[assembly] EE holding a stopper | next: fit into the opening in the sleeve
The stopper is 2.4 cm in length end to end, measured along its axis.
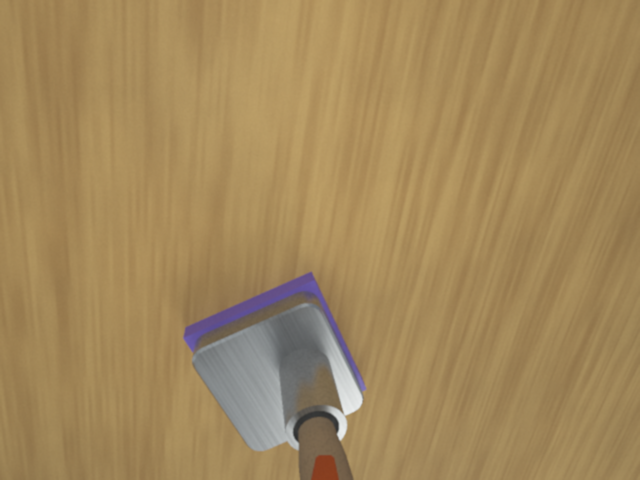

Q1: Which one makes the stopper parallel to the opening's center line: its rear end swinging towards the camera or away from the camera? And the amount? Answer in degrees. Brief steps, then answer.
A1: Tip at x=316, y=430
10 mm back along its center line: x=321, y=456
If it were straight, that would be at x=321, y=455
The difference has a component of 1.0 px away from the camera
At about 2.34 px/mm, that's 1.0 / 2.34 = 0.4 mm
Its rear end leans asin(0.4 / 10) = 2° that way, so its tip points towards the camera
Answer: Towards, 2°
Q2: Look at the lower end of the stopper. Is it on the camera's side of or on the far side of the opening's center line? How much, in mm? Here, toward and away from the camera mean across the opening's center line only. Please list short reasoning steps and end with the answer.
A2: Tip at x=316, y=430, opening at x=316, y=429
Gap along the axis ≈ 0.4 mm
Pushed straight in, it lands at x=316, y=429
Its miss has a component of 0.2 px away from the camera
Scale that way ≈ 2.26 px/mm
Offset = 0.2 / 2.26 = 0.1 mm
Answer: Far side, 0.1 mm
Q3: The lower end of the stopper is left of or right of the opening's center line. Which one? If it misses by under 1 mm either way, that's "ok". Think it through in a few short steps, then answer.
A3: Tip at x=316, y=430, opening at x=316, y=429
Gap along the axis ≈ 0.4 mm
Pushed straight in, it lands at x=316, y=429
Its miss has a component of 0.2 px left
Scale that way ≈ 3.03 px/mm
Offset = 0.2 / 3.03 = 0.1 mm
Answer: ok
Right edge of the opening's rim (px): x=339, y=424
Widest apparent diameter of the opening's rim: 48 px
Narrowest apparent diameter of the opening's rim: 35 px
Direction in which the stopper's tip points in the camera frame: [-0.18, -0.41, 0.89]
